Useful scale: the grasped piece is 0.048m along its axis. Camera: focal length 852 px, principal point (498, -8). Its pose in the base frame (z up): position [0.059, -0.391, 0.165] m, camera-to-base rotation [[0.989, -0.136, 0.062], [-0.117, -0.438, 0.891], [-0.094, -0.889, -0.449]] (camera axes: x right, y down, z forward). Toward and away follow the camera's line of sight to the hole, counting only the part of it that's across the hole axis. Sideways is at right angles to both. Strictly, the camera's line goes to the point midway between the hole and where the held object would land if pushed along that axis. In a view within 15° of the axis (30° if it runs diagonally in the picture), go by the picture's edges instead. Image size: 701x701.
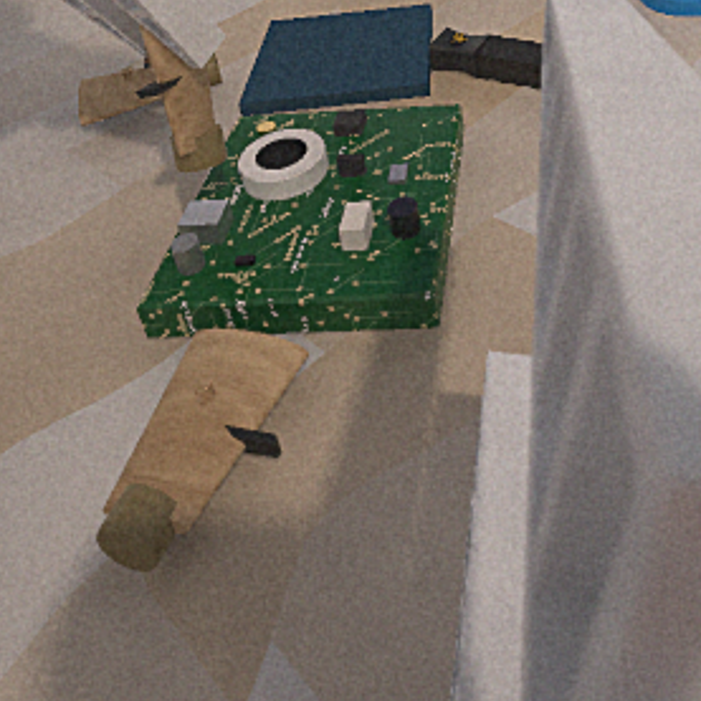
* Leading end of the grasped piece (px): (202, 163)
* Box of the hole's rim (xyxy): [255, 137, 307, 169]
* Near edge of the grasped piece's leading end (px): (203, 170)
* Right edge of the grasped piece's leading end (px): (226, 157)
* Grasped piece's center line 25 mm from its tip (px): (182, 72)
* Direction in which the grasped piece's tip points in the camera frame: [0.16, 0.98, 0.14]
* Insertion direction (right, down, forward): [0.09, 0.89, 0.45]
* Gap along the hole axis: 11.9 mm
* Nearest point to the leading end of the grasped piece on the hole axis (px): (272, 119)
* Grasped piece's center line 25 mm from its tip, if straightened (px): (177, 84)
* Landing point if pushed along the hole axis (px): (213, 198)
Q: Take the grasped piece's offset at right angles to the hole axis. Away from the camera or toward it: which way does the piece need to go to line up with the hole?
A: away
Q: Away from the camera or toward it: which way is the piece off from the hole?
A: toward
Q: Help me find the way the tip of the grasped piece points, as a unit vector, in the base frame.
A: [0.03, -0.32, -0.95]
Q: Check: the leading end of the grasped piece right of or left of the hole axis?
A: Left
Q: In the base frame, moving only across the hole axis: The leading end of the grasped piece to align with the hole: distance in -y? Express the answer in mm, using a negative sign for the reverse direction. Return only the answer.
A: -16.2
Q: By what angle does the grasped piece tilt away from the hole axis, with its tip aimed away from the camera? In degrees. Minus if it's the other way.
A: -19
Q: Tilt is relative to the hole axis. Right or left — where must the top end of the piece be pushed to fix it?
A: It must be pushed to the left.
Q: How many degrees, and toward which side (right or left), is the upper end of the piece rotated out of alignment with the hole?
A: 4° to the right
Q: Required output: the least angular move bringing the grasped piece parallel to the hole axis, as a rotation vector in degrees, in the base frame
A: [19, 2, 0]
